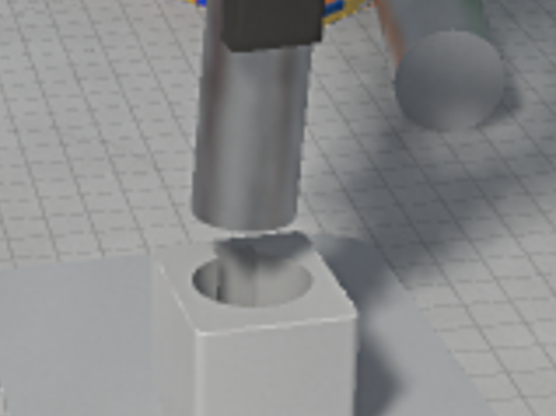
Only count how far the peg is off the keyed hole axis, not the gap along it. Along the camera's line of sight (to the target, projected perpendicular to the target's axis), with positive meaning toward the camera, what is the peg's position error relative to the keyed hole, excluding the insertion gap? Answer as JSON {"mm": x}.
{"mm": -6.3}
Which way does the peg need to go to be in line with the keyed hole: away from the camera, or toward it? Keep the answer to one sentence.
It needs to go toward the camera.
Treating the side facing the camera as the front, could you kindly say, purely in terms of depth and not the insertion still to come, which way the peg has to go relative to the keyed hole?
Toward the front
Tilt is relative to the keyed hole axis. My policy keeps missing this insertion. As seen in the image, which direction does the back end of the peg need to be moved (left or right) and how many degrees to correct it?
Left, 3 degrees
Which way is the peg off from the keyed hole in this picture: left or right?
left
